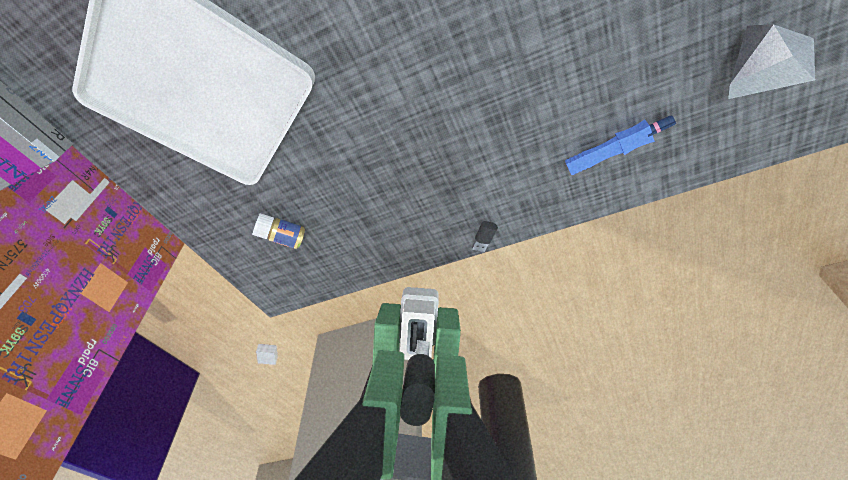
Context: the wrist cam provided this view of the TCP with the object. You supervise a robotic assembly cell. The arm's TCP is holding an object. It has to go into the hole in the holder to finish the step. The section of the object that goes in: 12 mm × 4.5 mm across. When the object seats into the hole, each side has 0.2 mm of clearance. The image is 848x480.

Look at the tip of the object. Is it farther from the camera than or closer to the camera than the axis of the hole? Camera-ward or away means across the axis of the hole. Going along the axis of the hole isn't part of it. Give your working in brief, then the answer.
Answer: Leading end at [420, 355], hole at [416, 337]
Gap along the axis ≈ 5.2 mm
Pushed straight in, it lands at [421, 348]
Its miss has a component of 10.8 px farther from the camera
Scale that way ≈ 2.39 px/mm
Offset = 10.8 / 2.39 = 4.5 mm
Answer: farther
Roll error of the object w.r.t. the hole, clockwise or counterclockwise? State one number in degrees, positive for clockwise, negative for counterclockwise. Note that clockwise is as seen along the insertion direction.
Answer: 7
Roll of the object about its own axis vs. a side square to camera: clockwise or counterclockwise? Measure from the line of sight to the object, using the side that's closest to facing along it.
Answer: clockwise
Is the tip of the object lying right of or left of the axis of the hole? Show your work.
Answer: Leading end at [420, 355], hole at [416, 337]
Gap along the axis ≈ 5.2 mm
Pushed straight in, it lands at [421, 348]
Its miss has a component of 5.2 px right
Scale that way ≈ 2.62 px/mm
Offset = 5.2 / 2.62 = 2.0 mm
Answer: right
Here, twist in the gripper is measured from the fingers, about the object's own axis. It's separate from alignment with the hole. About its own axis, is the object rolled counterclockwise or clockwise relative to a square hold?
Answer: clockwise
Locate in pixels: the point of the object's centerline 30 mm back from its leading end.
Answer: [417, 404]
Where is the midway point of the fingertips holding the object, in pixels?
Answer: [418, 385]
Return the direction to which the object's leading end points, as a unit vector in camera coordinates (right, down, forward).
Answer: [0.03, -0.24, 0.97]
